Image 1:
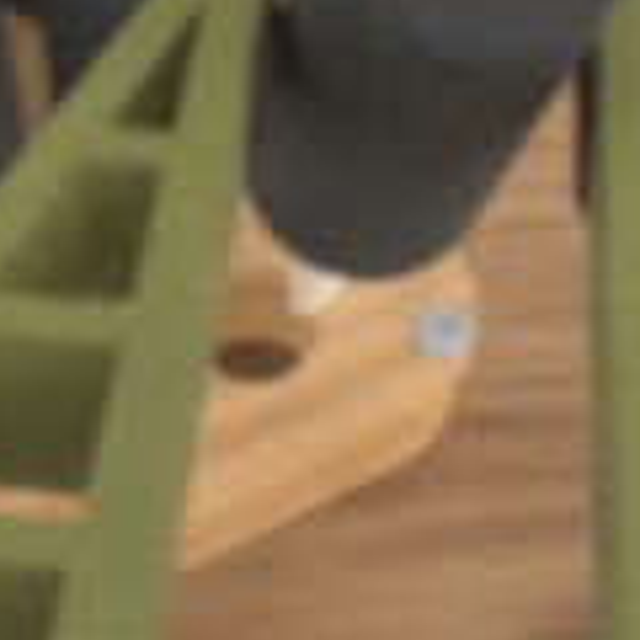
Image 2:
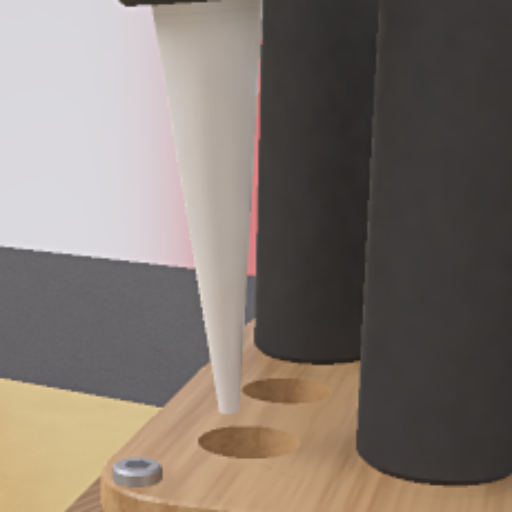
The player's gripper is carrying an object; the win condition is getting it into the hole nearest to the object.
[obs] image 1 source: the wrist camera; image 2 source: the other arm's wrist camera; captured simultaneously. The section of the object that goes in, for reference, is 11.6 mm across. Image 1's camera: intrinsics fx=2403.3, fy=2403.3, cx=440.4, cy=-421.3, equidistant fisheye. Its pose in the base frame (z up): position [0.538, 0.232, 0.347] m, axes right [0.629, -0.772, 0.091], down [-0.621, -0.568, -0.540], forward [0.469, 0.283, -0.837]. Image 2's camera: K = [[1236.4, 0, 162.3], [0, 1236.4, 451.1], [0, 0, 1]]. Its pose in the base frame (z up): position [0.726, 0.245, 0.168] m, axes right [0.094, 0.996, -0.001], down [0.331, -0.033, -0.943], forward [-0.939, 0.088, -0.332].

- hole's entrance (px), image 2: [248, 441]
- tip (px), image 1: [302, 303]
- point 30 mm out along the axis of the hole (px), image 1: [261, 233]
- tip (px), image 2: [229, 410]
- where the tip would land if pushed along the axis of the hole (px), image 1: [300, 317]

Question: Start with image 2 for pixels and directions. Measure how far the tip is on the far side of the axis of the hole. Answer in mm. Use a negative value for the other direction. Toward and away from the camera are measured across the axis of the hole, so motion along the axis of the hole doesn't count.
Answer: -3.9
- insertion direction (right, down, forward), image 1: [-0.09, 0.54, 0.84]
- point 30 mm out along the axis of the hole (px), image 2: [254, 189]

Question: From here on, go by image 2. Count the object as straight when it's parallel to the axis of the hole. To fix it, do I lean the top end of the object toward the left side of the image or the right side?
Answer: Right side

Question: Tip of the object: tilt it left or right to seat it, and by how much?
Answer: Left by 4°
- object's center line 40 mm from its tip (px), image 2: [209, 51]
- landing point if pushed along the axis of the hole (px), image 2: [228, 452]
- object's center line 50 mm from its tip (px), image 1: [372, 148]
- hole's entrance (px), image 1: [254, 323]

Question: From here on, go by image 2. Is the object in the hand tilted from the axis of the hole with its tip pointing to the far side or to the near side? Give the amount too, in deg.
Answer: far side, 2 degrees

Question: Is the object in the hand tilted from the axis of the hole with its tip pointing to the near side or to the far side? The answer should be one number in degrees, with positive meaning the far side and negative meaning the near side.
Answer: +2
